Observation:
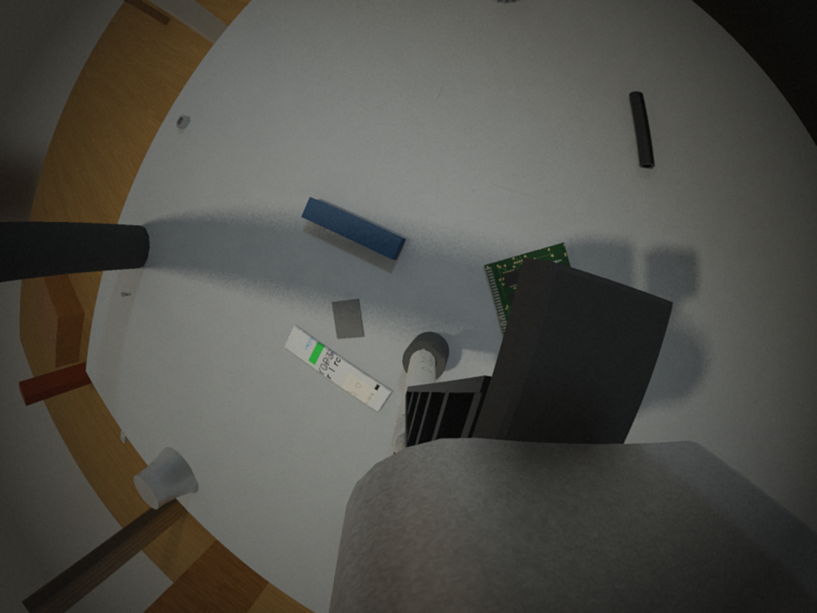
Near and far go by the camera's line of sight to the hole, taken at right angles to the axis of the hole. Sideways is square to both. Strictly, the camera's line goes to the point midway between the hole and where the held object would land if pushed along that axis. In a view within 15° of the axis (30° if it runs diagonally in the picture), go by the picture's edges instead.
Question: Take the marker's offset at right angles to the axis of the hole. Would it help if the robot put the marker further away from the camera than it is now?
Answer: Yes
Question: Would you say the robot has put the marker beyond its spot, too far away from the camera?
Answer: No
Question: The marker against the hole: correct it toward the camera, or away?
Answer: away
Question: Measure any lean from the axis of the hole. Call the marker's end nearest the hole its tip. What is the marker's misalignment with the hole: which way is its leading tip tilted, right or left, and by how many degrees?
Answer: Left, 6.8 degrees
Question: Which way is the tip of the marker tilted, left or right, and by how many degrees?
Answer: Left, 6.8 degrees
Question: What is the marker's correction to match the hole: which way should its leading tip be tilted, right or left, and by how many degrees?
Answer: Right, 6.8 degrees
